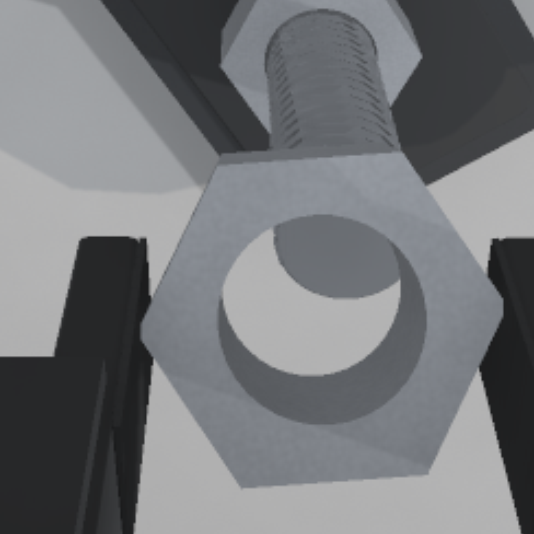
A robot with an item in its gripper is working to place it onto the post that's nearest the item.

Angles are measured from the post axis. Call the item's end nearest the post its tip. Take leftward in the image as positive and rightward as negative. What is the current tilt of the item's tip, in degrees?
4°
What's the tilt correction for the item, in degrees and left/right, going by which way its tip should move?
4° right
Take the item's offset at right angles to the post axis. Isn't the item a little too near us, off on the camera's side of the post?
Yes
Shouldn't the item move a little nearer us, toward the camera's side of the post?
No
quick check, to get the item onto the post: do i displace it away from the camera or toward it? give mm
away from the camera, 6.1 mm
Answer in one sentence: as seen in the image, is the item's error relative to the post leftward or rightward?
Its error is leftward.
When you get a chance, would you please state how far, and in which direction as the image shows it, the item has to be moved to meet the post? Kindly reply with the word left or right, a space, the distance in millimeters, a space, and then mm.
right 5.2 mm
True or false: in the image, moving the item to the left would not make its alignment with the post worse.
False
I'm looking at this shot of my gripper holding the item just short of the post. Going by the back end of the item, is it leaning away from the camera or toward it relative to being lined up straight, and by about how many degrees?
Toward the camera, 26°
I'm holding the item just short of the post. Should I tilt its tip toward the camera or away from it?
Toward the camera.
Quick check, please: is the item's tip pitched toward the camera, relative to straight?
No
